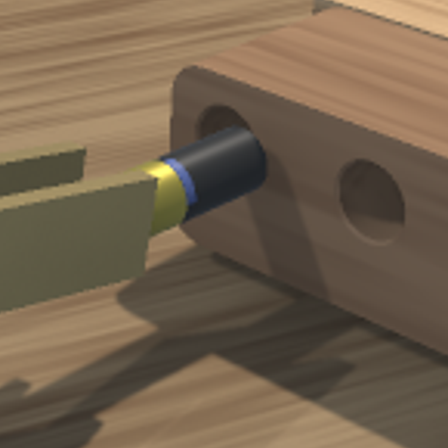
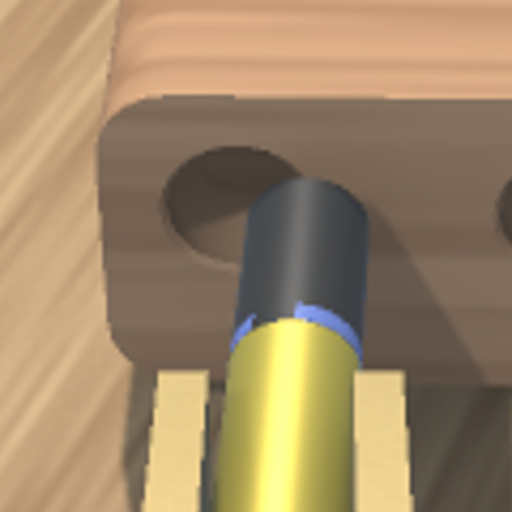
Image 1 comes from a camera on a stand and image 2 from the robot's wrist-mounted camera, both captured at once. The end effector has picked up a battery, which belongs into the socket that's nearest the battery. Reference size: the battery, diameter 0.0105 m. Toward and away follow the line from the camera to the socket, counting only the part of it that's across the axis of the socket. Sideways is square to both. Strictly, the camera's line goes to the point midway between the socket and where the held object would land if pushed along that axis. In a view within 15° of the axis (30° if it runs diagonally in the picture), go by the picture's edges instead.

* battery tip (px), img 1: (244, 158)
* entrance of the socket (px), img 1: (226, 145)
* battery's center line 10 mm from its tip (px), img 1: (201, 176)
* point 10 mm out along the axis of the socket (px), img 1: (184, 163)
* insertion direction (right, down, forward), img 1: [0.69, -0.18, 0.70]
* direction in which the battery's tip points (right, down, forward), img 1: [0.71, -0.17, 0.68]
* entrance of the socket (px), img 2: (238, 210)
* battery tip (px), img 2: (308, 225)
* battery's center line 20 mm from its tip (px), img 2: (294, 381)
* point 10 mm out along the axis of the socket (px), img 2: (233, 284)
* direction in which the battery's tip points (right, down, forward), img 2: [0.05, -0.67, 0.74]
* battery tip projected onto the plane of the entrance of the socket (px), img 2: (309, 206)
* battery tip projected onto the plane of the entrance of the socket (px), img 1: (255, 153)

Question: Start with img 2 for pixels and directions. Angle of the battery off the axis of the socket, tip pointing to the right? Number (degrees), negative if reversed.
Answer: 2

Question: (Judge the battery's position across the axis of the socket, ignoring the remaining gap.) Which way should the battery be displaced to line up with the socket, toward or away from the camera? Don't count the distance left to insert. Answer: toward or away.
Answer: away
